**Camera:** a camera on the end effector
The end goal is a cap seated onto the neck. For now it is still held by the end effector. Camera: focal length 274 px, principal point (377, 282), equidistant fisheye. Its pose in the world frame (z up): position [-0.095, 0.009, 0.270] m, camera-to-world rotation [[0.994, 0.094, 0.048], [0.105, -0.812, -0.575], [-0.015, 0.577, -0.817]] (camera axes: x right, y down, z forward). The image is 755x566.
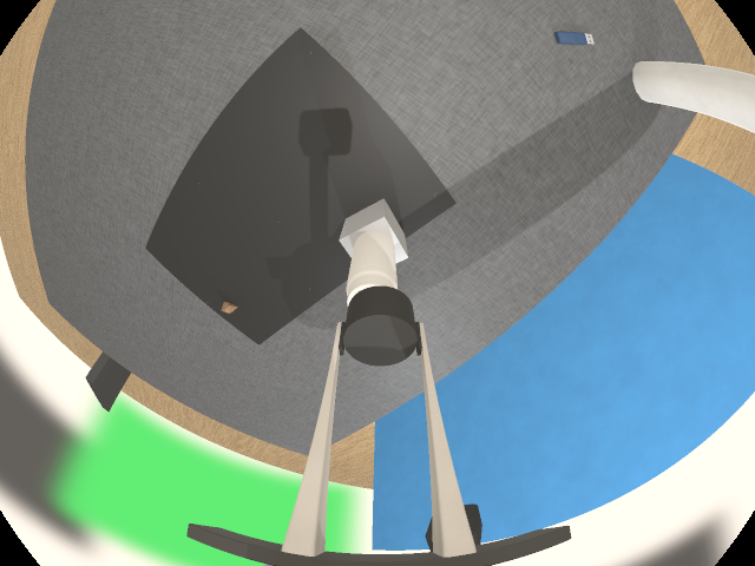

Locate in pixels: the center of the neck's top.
(371, 304)

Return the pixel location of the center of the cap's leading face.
(380, 312)

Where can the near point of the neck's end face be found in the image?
(371, 285)

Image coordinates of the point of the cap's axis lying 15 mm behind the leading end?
(380, 331)

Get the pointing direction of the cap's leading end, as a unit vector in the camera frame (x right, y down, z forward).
[0.01, -0.56, 0.83]

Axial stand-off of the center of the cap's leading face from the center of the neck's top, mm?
27 mm

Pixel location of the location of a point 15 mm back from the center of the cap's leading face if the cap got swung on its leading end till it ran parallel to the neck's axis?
(380, 331)

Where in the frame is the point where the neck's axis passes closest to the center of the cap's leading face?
(369, 333)

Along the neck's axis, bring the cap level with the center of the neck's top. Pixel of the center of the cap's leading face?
(380, 283)

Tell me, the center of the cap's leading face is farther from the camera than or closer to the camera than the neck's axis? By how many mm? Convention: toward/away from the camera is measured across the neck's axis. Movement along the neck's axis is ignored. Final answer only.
17 mm closer

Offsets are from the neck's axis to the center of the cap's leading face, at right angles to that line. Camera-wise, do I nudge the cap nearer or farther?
farther

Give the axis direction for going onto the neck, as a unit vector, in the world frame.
[0.00, 0.00, -1.00]

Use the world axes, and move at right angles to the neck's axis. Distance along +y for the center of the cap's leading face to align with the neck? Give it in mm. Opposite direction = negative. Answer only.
-17

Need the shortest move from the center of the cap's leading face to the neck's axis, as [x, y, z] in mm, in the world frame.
[-4.4, -17.4, 0.0]

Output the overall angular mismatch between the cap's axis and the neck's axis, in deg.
1
